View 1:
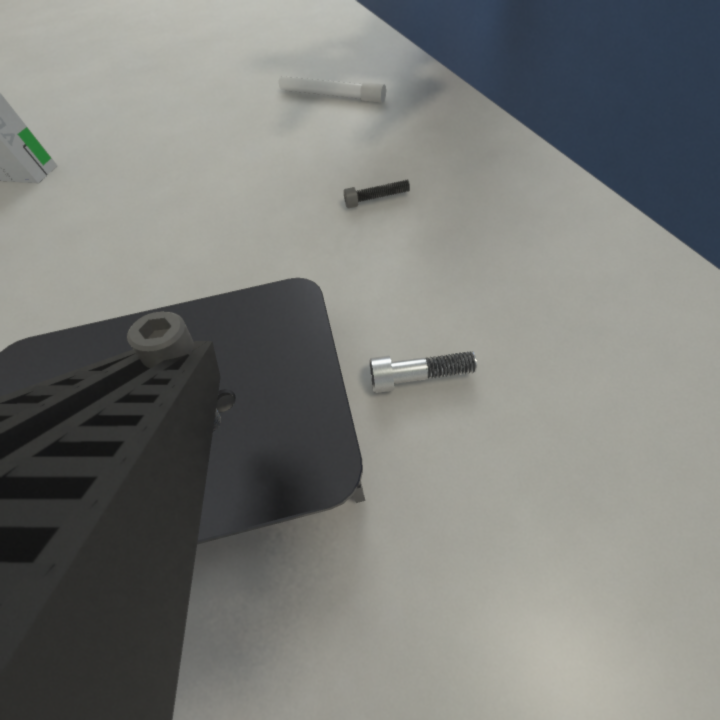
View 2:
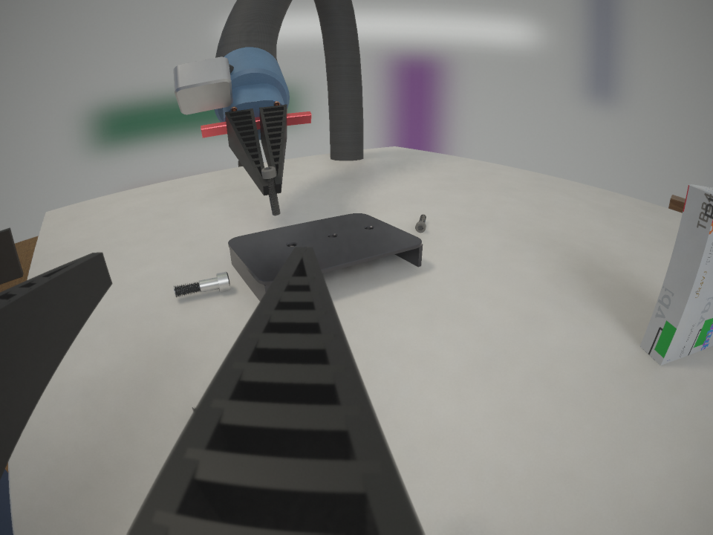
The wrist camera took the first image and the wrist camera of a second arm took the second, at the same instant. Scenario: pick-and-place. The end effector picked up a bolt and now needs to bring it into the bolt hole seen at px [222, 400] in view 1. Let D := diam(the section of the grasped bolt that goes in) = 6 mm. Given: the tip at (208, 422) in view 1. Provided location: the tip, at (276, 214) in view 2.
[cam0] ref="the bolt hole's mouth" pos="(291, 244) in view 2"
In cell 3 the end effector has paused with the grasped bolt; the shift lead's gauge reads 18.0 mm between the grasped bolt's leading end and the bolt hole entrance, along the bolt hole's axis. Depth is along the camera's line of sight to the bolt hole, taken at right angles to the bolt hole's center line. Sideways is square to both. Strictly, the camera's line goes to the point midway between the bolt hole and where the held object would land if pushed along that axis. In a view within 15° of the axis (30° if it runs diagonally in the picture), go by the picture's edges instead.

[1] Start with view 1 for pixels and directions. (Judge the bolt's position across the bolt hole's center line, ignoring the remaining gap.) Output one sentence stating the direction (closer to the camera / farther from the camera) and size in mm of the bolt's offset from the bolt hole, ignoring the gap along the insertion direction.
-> The bolt is 15.2 mm closer to the camera.
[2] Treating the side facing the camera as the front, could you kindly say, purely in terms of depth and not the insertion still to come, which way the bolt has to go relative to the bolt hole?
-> Toward the back
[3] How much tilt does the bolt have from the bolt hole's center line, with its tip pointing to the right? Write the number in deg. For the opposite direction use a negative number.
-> -9
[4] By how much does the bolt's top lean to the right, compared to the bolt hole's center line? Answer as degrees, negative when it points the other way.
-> 9
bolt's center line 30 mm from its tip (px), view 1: (161, 340)
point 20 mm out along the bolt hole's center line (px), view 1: (192, 366)
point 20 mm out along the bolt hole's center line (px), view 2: (289, 216)
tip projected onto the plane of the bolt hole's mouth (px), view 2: (278, 238)
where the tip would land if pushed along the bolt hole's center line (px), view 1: (235, 447)
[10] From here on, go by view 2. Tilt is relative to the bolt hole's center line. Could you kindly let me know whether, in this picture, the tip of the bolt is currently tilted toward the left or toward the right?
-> The tip is tilted toward the right.
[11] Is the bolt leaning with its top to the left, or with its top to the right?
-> Top to the left
